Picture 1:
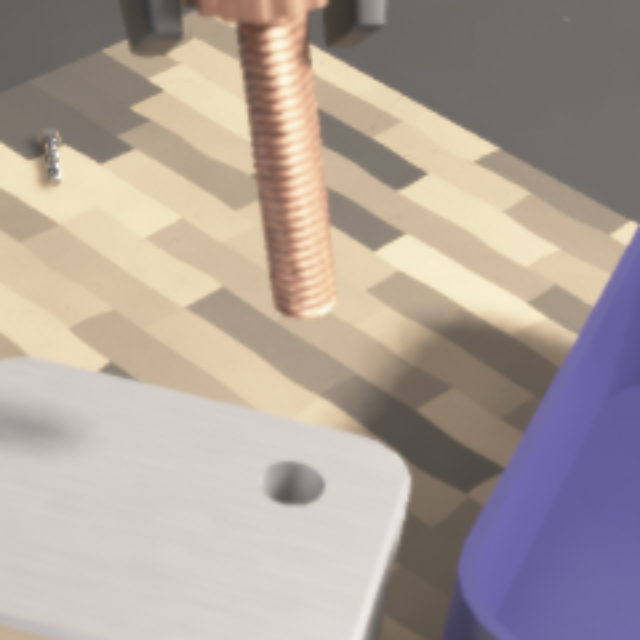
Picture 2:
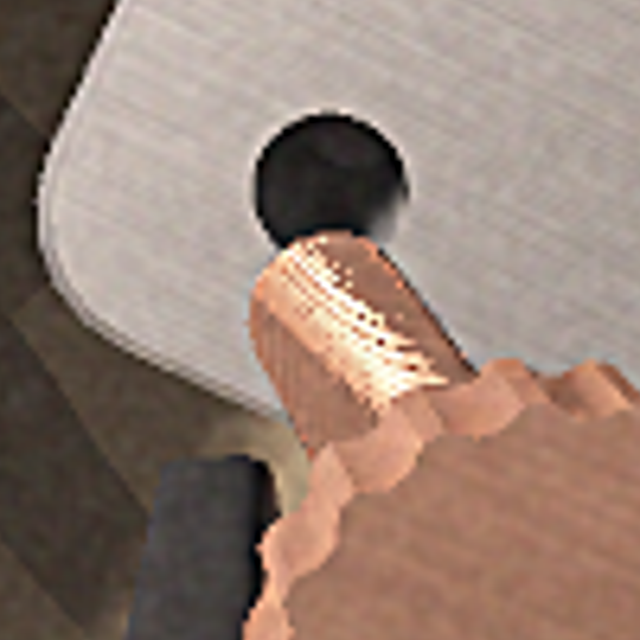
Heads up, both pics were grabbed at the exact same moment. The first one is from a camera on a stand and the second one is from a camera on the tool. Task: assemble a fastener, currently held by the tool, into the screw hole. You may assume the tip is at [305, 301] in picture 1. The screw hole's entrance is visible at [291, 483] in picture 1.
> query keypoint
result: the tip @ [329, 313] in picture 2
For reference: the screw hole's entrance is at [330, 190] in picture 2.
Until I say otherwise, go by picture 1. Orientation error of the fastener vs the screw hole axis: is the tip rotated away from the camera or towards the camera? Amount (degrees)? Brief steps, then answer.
If it were straight, the fastener would be seen about 54° from end-on
It's seen about 52° from end-on
Its rear end leans 54 - 52 = 2° towards the camera, so its tip points away from the camera
Final answer: Away, 2°

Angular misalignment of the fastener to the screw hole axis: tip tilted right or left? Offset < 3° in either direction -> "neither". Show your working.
Tip at [305, 301]
30 mm back along its center line: [284, 130]
If it were straight, that would be at [328, 126]
The difference has a component of 43.6 px left
At about 7.14 px/mm, that's 43.6 / 7.14 = 6.1 mm
Its rear end leans asin(6.1 / 30) = 12° that way, so its tip points right
Final answer: Right

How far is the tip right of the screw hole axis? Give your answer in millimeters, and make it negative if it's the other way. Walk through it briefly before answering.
Tip at [305, 301], screw hole at [291, 483]
Gap along the axis ≈ 37.6 mm
Pushed straight in, it lands at [280, 485]
Its miss has a component of 11.1 px left
Scale that way ≈ 5.99 px/mm
Offset = 11.1 / 5.99 = 1.9 mm
Final answer: -1.9
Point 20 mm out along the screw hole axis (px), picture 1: [305, 389]
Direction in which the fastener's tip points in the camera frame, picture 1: [0.13, 0.67, 0.74]
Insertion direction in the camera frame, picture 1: [-0.08, 0.69, 0.72]
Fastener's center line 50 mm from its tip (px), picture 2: [509, 606]
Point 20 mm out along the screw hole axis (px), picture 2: [312, 253]
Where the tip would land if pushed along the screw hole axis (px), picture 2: [359, 185]

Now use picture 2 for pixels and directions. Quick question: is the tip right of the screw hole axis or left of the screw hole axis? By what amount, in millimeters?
Right, 2.1 mm

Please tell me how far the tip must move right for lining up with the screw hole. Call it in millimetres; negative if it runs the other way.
-2.1
